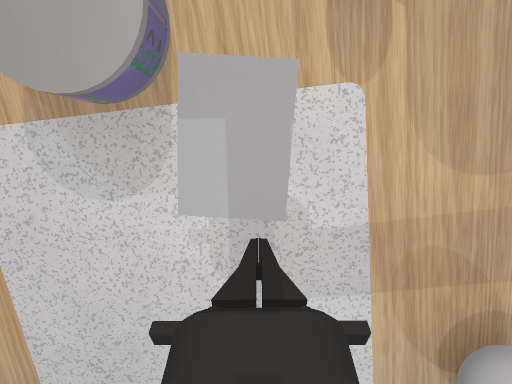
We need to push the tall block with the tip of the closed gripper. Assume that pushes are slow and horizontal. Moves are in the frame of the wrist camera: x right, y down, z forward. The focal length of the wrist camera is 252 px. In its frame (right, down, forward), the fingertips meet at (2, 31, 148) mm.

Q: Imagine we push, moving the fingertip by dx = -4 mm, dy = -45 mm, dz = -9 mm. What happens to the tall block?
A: It slides along with almost no turn.

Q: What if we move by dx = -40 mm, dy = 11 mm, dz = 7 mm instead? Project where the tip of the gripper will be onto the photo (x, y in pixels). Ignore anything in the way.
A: (193, 260)

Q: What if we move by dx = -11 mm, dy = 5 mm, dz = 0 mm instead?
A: (240, 254)

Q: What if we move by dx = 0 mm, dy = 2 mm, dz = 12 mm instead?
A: (258, 244)
